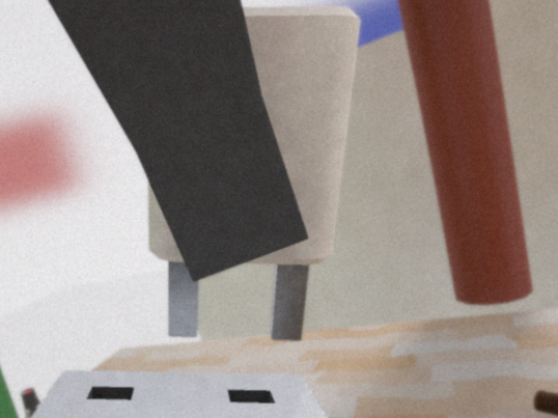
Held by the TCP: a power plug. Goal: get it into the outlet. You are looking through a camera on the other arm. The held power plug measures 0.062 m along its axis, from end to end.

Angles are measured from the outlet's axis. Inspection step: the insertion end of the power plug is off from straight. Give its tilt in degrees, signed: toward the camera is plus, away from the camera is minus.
-7°
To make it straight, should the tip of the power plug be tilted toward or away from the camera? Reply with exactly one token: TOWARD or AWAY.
TOWARD
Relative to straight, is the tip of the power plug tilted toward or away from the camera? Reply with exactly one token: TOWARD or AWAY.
AWAY
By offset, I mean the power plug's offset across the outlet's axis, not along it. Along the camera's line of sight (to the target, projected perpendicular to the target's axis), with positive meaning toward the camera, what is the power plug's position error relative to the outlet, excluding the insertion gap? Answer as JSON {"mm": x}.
{"mm": -29.3}
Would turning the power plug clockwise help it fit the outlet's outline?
No.
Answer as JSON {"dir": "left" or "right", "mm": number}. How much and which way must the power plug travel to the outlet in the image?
{"dir": "left", "mm": 9.3}
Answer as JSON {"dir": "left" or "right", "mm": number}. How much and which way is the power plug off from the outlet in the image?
{"dir": "right", "mm": 9.3}
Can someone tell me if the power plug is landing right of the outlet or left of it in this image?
It's landing right of it.
